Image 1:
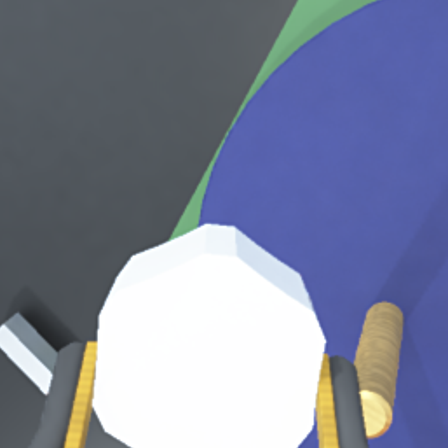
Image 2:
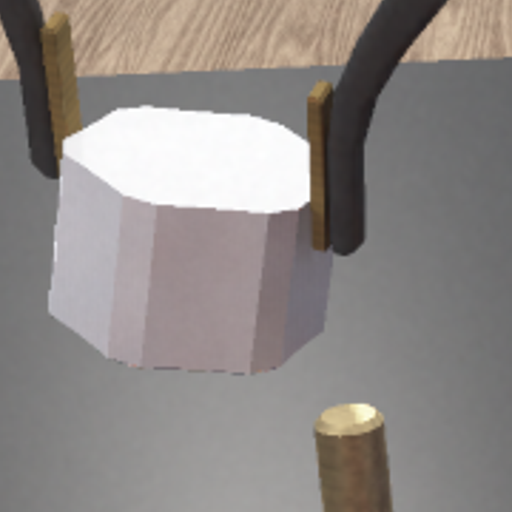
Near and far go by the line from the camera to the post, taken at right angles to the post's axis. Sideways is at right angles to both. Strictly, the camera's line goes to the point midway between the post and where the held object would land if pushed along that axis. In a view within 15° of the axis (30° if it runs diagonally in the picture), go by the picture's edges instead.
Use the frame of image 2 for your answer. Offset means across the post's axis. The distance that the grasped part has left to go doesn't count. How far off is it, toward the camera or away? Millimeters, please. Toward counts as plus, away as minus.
-25 mm

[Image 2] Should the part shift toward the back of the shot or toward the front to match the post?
Toward the front

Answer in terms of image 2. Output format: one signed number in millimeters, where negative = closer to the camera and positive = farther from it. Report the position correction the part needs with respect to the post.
-25

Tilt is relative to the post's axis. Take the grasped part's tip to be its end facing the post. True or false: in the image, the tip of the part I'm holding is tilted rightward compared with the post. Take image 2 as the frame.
False

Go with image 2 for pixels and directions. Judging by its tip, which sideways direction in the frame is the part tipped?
Left

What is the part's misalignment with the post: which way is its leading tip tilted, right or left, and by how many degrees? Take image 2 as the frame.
Left, 12 degrees

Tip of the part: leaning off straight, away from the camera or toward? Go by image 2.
Away

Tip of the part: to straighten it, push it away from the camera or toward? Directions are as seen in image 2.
Toward

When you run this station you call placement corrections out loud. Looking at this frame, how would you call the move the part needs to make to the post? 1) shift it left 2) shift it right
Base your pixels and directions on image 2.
2

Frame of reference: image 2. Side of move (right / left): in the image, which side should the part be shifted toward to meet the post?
Right

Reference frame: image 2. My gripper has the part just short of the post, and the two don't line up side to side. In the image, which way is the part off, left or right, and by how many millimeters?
Left, 19 mm
